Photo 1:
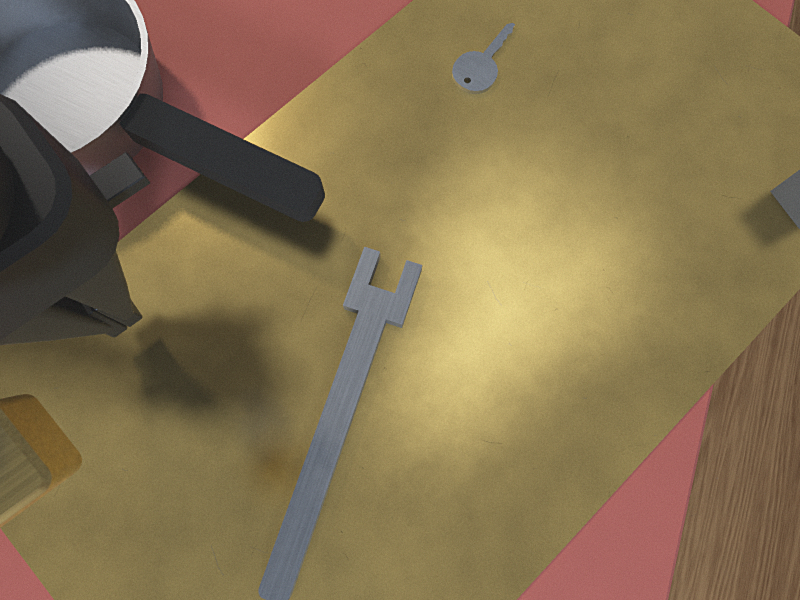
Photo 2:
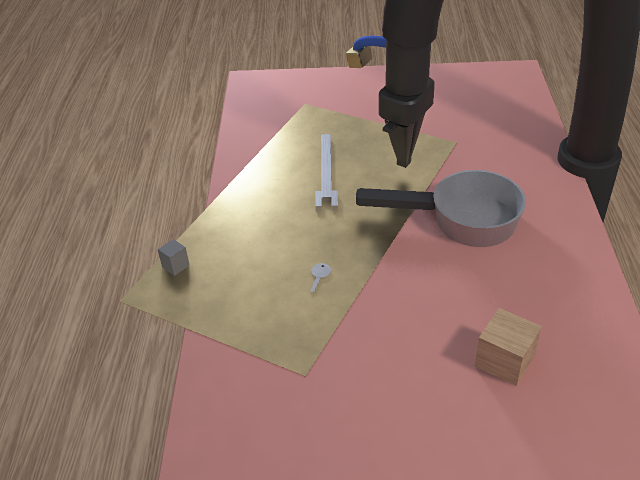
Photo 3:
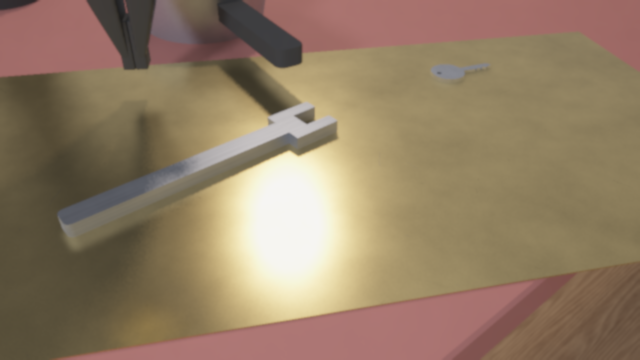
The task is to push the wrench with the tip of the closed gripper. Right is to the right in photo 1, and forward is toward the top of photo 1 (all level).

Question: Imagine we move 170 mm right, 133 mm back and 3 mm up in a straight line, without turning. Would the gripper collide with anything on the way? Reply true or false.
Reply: false
